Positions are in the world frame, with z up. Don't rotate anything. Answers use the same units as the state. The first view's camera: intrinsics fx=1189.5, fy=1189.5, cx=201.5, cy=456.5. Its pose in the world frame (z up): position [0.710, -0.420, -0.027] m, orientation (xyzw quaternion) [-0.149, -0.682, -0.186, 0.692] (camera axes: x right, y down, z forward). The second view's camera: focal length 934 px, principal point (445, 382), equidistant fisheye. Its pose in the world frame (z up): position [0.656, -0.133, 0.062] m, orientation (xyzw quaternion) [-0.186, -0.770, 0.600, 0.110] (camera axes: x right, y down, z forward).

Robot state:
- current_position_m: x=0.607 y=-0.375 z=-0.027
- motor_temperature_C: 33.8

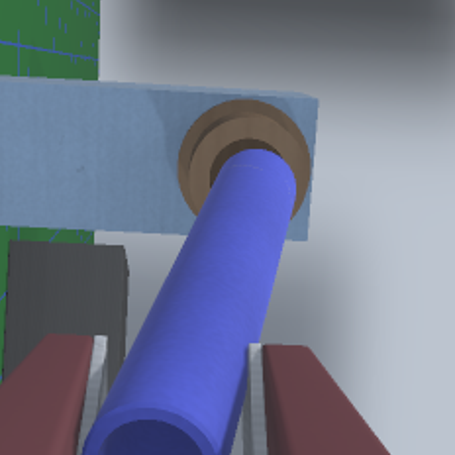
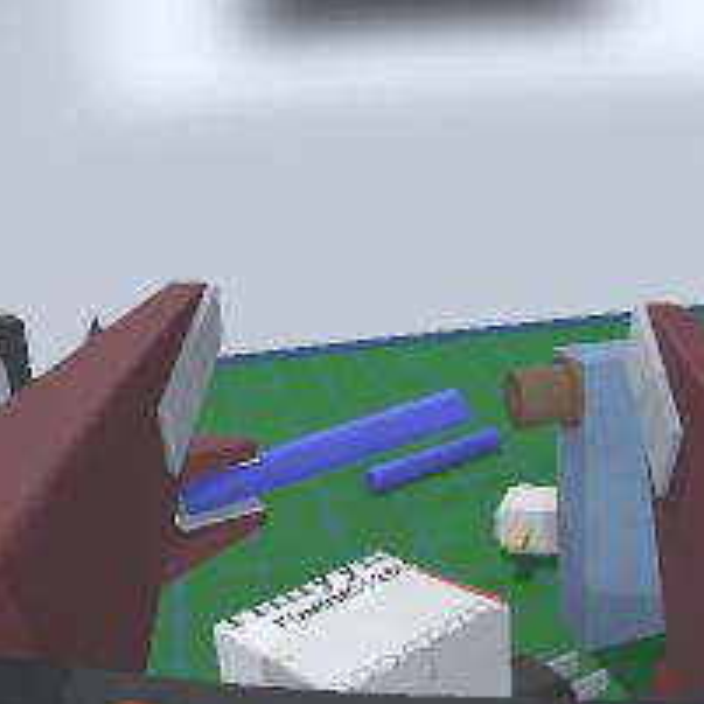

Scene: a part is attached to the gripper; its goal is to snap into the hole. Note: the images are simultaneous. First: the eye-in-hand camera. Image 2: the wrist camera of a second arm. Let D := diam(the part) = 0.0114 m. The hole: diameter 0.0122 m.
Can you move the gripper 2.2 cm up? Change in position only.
x=0.000 y=0.000 z=0.022
